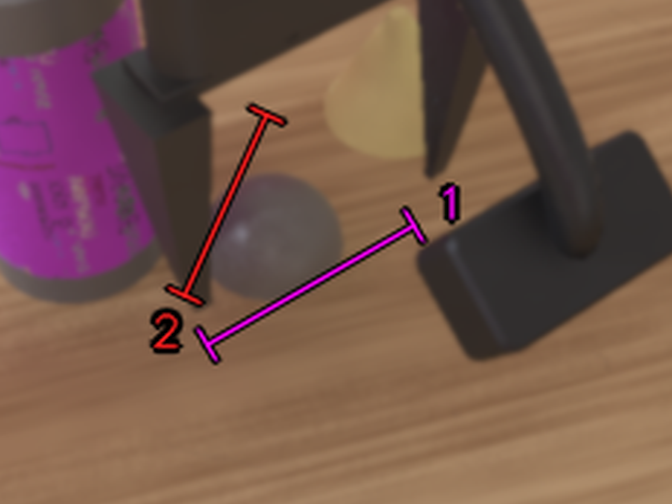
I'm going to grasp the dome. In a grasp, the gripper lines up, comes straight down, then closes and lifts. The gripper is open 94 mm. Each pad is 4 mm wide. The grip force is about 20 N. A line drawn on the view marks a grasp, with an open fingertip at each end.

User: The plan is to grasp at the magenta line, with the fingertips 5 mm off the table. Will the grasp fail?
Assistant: Yes.
